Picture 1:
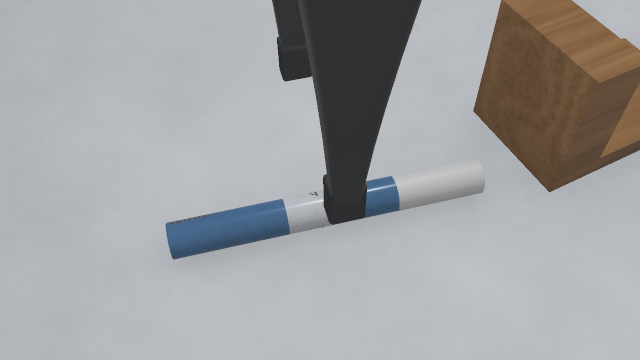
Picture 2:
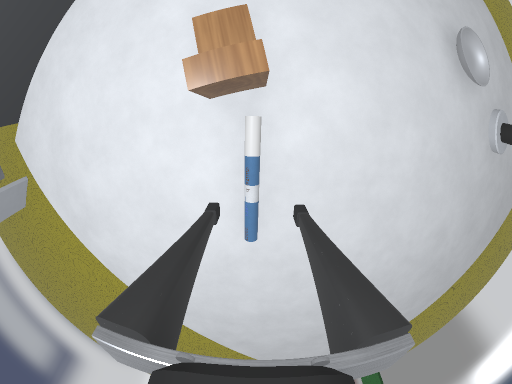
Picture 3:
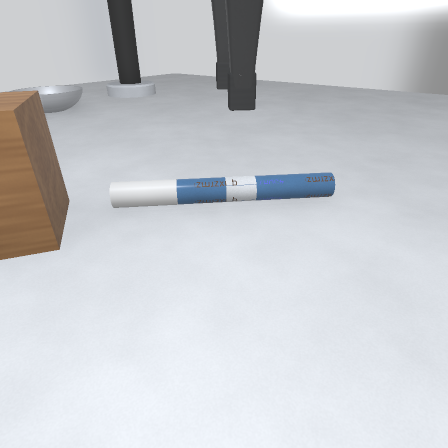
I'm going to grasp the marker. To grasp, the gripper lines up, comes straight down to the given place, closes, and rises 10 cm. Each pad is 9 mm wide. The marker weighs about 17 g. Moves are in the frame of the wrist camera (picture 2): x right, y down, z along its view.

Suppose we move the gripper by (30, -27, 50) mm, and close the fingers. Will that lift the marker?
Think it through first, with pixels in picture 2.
Open fingertips: (256, 180) and (311, 181)
Their height above the table: 7 mm
Way in: a finger hits the marker at (251, 177).
Answer: No
